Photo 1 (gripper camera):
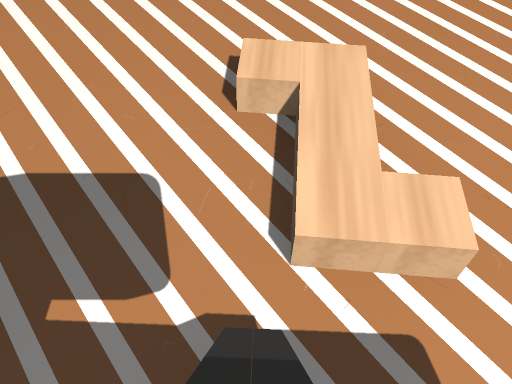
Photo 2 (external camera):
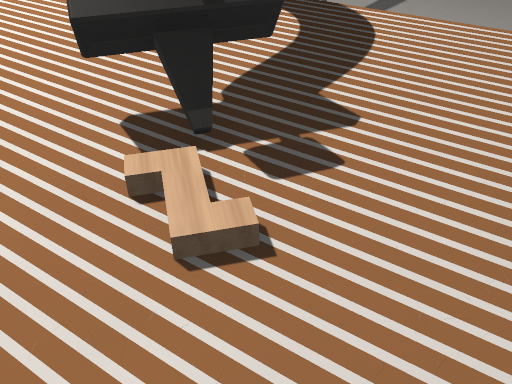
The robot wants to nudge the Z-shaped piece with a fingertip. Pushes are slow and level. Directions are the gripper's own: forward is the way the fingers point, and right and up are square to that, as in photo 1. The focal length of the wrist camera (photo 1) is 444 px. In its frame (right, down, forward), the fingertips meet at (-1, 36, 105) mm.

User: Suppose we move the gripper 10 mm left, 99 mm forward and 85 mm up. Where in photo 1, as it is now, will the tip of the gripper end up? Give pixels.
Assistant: (241, 34)

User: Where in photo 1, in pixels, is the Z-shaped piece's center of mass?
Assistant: (333, 139)

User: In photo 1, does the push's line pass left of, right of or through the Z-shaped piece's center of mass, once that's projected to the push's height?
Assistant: Left of it

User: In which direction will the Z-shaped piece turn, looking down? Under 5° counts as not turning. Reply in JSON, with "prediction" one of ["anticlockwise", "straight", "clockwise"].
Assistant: {"prediction": "clockwise"}

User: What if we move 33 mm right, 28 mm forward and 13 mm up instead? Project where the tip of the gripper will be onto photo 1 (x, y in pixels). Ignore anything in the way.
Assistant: (368, 260)

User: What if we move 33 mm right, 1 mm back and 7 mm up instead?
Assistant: (398, 328)
